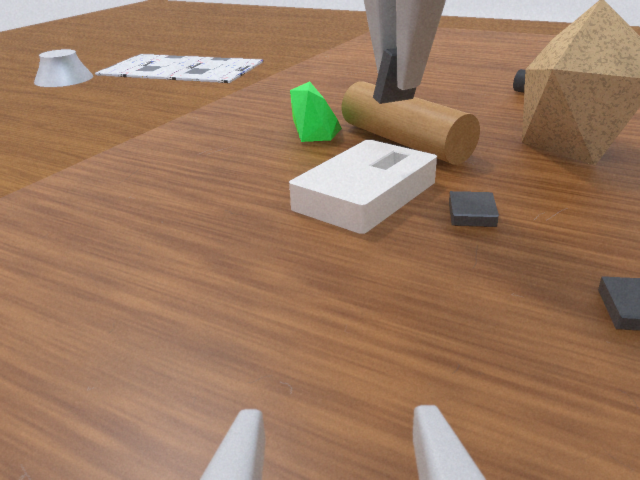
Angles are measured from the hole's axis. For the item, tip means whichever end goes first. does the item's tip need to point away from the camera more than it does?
no

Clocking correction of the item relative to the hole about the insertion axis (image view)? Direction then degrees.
CCW 22 deg

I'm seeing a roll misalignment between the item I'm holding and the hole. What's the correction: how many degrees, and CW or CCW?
22° CCW

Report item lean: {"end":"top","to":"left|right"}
{"end":"top","to":"right"}
